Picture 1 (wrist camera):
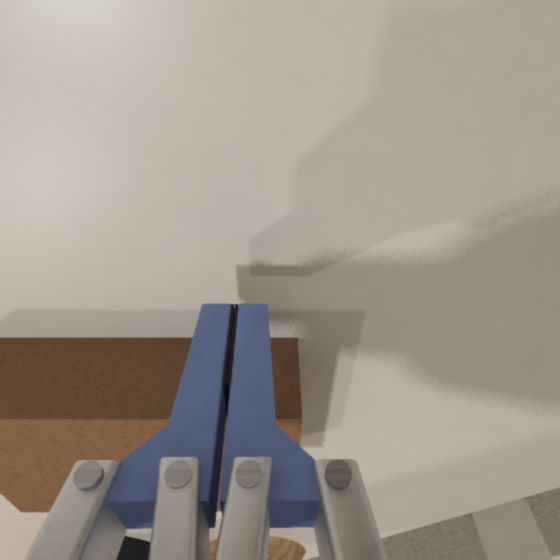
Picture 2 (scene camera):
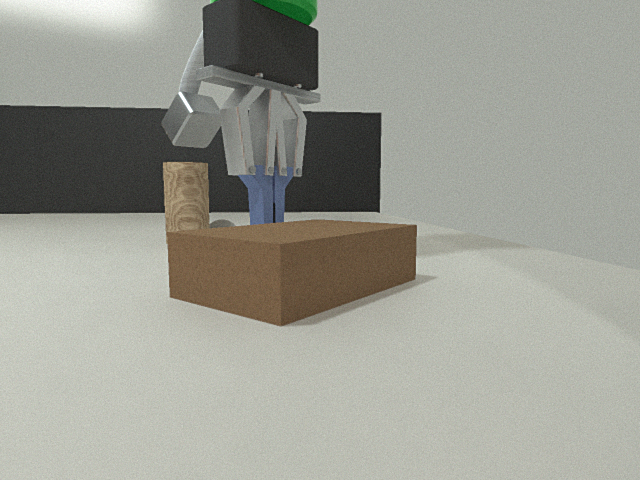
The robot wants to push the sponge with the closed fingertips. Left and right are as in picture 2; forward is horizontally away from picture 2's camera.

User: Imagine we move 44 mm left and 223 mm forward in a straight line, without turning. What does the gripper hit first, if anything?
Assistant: Nothing
